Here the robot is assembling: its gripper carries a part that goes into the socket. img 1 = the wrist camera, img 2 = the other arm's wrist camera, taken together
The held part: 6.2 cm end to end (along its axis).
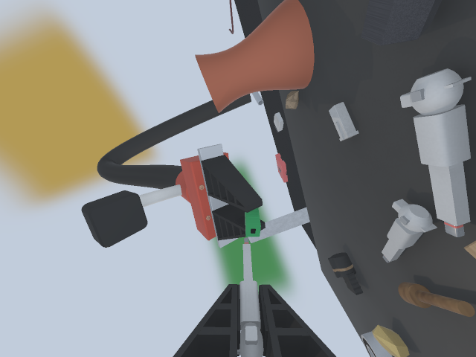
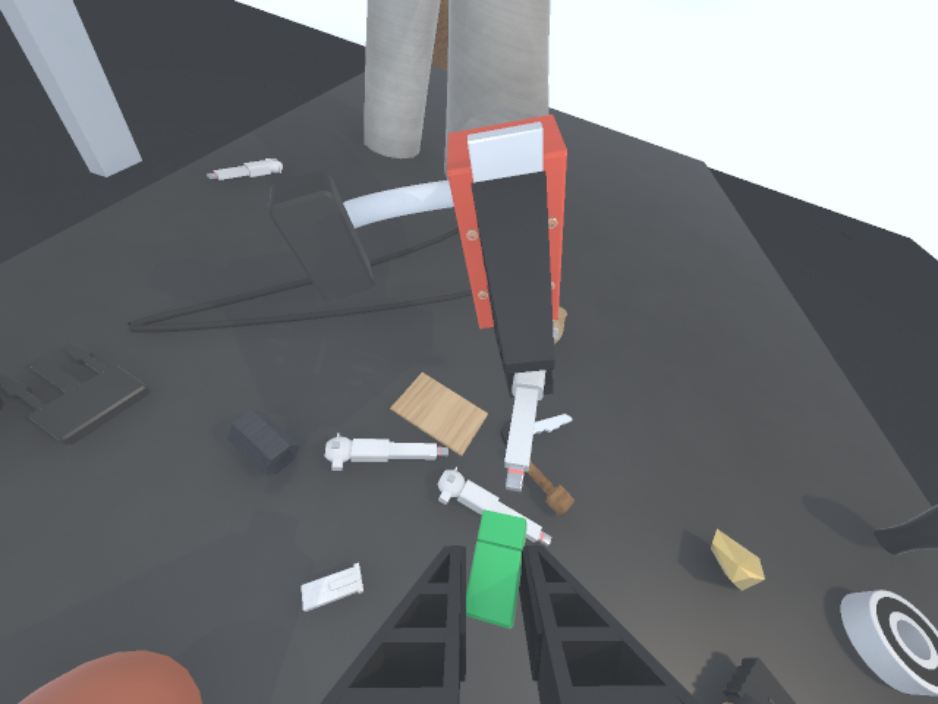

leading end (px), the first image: [246, 239]
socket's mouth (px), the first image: [253, 231]
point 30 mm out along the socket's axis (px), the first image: [256, 270]
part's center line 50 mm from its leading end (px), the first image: [250, 326]
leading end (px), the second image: [513, 489]
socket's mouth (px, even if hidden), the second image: [505, 518]
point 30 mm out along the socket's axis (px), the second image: [521, 421]
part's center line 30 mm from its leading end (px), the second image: [526, 396]
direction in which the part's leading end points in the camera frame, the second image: [-0.22, 0.80, -0.56]
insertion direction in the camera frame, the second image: [-0.23, 0.79, -0.56]
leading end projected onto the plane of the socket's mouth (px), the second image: [509, 514]
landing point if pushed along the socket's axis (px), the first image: [245, 232]
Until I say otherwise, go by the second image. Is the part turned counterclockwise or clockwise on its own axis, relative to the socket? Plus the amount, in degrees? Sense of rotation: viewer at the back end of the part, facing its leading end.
Hard to tell from this view: somewhere between 14° clockwise and 24° counterclockwise. I'd look again from closer, or from another side.
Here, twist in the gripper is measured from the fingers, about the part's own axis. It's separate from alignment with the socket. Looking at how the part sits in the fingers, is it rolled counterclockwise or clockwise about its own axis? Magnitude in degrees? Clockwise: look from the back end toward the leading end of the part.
Can't tell exactly from this view: probably between 22° clockwise and 15° counterclockwise. I'd look again from closer, or from another side.
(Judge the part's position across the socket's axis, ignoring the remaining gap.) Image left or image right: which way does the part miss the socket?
Image right
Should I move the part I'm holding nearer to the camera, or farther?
I should move it farther.
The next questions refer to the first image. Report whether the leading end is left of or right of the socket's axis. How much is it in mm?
left, 5 mm
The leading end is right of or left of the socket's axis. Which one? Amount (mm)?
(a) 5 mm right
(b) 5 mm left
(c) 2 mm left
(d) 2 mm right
b
